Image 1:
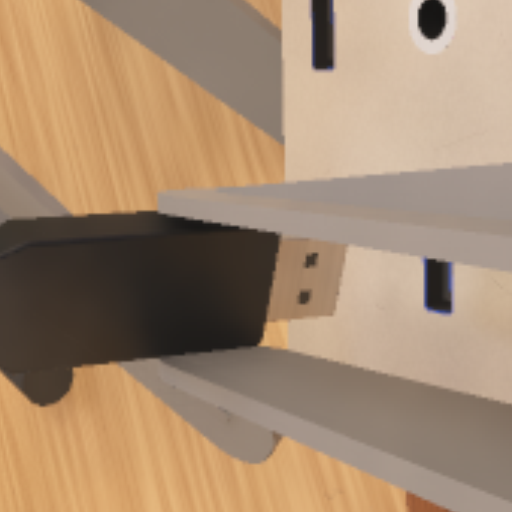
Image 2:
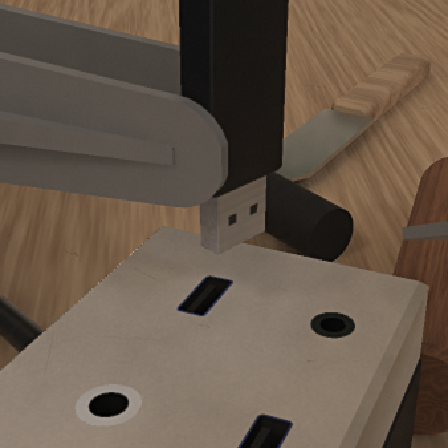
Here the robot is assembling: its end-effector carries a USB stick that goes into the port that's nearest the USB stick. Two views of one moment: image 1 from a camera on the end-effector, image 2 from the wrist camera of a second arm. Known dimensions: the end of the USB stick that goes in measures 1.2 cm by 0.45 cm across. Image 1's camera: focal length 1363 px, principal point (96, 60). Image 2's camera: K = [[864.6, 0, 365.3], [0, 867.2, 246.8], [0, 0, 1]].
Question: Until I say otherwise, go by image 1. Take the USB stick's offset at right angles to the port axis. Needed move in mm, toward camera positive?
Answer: 5.5 mm
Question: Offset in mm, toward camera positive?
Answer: -5.5 mm
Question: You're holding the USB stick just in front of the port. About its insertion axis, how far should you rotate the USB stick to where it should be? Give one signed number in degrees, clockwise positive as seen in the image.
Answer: -18.8°
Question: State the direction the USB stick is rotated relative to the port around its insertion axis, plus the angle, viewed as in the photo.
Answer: clockwise, 18.8°
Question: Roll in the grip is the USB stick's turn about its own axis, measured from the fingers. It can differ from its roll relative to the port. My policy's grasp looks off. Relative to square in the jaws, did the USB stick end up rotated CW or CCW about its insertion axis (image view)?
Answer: CW
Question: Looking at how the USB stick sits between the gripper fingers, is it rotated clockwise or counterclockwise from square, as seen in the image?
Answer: Clockwise
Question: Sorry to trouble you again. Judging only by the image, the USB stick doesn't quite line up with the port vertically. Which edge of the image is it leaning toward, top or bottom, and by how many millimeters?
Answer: Top, 0.7 mm
